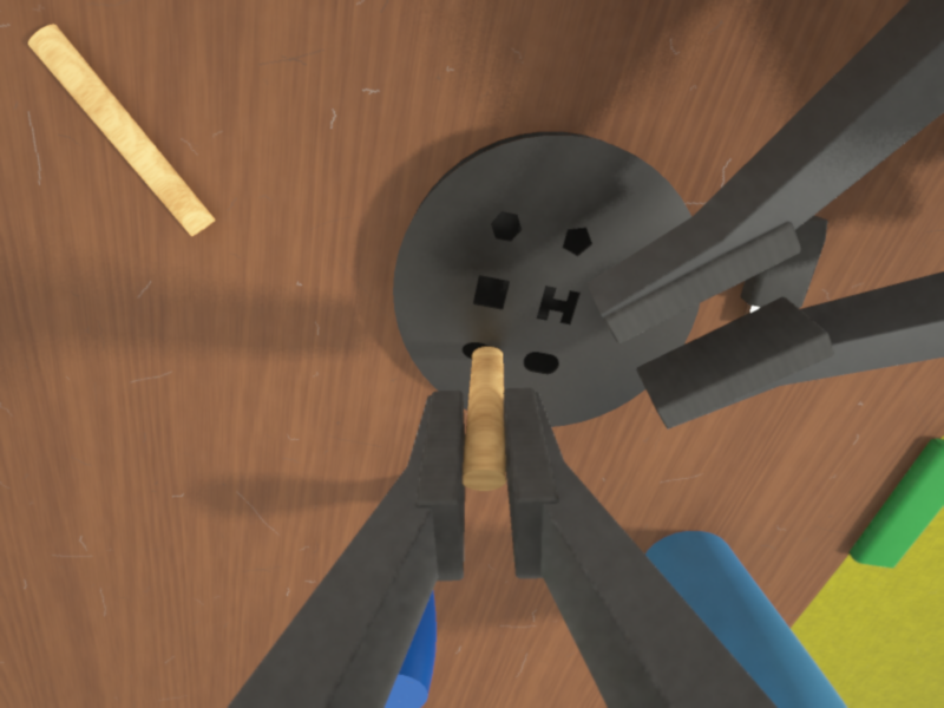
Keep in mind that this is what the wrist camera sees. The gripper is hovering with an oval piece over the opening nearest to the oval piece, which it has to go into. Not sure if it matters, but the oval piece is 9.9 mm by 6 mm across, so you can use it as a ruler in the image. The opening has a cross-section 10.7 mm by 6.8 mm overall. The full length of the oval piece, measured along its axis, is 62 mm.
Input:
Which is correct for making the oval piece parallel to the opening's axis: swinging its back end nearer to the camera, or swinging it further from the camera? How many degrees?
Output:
0.7 degrees further

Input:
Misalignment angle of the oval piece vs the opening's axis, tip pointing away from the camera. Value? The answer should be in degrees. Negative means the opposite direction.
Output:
0.7

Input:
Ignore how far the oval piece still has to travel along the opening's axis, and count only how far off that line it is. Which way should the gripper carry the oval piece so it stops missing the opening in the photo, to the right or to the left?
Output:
It should carry it to the left.

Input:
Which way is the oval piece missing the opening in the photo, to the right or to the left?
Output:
It's missing it to the right.

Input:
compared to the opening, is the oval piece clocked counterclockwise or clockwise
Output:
counterclockwise

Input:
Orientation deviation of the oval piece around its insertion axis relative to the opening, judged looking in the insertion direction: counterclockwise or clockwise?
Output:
counterclockwise

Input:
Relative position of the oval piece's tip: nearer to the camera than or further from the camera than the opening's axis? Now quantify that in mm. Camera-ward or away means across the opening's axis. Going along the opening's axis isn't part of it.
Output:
0 mm

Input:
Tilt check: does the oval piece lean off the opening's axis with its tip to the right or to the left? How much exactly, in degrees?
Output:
1.9 degrees right

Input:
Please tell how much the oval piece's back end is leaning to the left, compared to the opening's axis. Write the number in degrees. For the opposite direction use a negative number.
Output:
1.9

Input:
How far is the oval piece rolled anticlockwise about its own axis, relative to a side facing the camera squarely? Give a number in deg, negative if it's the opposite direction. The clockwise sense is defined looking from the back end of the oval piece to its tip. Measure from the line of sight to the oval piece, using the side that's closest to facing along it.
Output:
3.2

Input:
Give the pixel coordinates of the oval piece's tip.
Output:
[487, 355]

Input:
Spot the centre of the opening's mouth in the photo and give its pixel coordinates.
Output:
[477, 351]

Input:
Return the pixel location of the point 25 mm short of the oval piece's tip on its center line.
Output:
[486, 394]

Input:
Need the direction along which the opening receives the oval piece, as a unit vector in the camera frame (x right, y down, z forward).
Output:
[0.01, -0.46, 0.89]

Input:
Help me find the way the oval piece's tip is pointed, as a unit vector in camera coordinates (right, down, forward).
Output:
[0.04, -0.45, 0.89]

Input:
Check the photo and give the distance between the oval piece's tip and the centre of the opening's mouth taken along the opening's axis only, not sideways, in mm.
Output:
2

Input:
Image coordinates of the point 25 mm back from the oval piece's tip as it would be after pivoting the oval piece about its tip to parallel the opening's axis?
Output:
[489, 395]

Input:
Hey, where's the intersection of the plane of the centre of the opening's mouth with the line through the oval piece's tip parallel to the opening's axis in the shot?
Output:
[487, 352]
